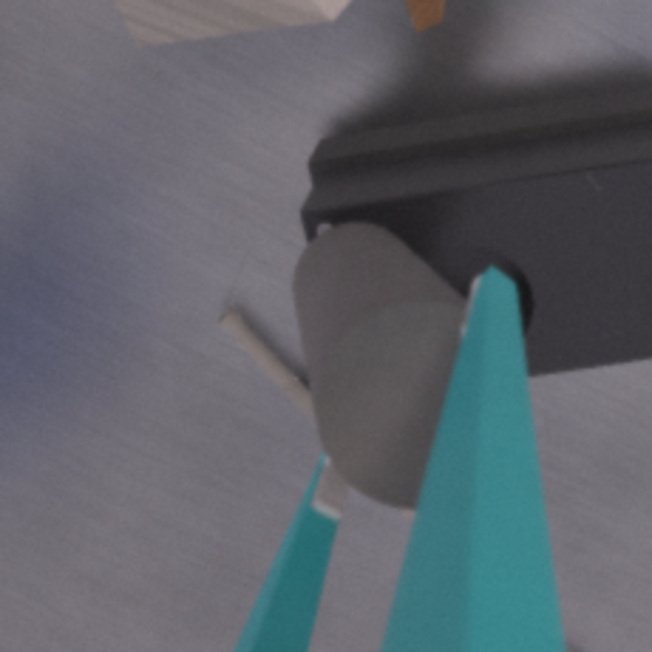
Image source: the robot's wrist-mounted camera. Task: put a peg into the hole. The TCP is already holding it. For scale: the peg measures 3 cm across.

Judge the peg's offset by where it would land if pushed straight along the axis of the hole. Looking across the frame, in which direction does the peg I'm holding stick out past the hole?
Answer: To the left.
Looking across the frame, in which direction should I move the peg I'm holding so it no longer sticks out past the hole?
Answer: To the right.
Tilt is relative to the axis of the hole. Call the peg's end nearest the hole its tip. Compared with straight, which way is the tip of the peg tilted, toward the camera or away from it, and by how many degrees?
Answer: Away from the camera, 17°
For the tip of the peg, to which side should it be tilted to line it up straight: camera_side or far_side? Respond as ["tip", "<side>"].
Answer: ["tip", "camera_side"]
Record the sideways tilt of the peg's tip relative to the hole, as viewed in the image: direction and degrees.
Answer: Left, 10°
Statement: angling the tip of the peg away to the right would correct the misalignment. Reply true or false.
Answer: true
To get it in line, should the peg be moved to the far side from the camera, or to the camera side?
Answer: To the far side from the camera, 3.6 mm.
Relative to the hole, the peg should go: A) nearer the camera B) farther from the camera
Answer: B
